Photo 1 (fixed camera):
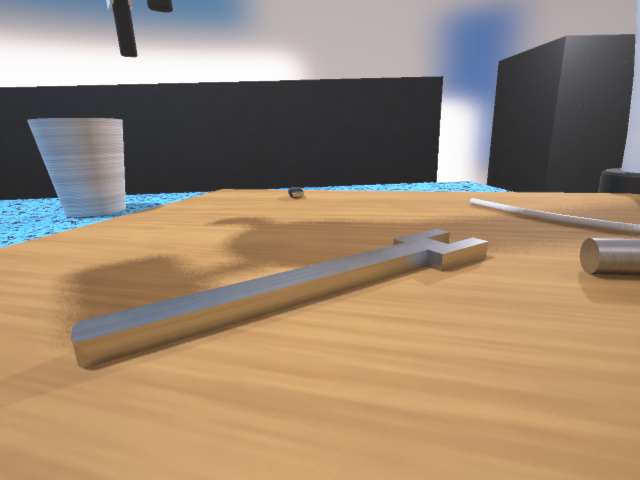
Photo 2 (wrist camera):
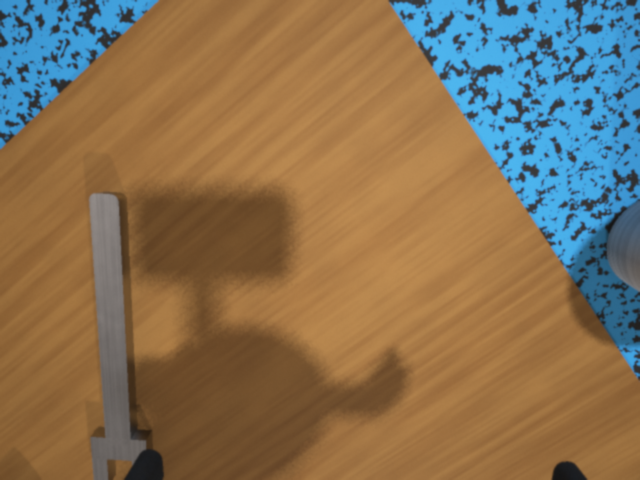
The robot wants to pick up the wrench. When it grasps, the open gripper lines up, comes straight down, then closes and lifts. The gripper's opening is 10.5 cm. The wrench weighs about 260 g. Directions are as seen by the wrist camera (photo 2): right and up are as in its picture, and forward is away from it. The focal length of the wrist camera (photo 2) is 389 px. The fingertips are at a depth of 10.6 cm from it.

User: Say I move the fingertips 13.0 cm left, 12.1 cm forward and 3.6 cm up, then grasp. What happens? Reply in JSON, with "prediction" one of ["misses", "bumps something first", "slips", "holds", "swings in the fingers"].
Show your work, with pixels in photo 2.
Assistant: Open fingertips: (25, 283) and (203, 287)
Their height above the table: 0.5 cm
Way in: clear.
The fingers overlap it by 0.4 cm from their tips.
Width at the pads: 1.5 cm
Once gripped, the pads press on it head-on.
Weight: about 260 g
Center of mass: (117, 363), 5.1 cm horizontally from the middle of where it's gripped
The pads can hold that.
Answer: {"prediction": "holds"}

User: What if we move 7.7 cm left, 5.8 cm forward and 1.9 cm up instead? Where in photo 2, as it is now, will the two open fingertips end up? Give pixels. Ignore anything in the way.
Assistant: (37, 341) and (285, 348)

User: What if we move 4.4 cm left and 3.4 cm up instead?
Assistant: (5, 340) and (389, 350)

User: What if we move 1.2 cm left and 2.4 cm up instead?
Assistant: (122, 377) and (506, 388)

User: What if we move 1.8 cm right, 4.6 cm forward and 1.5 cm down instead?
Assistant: (255, 435) and (525, 443)

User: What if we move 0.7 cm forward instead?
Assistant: (174, 450) and (535, 461)
